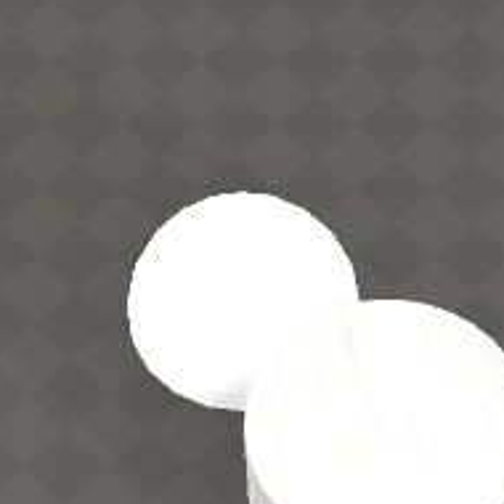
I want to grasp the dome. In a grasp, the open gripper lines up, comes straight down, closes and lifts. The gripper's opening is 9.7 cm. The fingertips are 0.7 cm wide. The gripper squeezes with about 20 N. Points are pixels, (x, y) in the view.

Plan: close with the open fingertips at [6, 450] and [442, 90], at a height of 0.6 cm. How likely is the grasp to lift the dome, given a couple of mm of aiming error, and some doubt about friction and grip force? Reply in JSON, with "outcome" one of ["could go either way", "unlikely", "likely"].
{"outcome": "could go either way"}
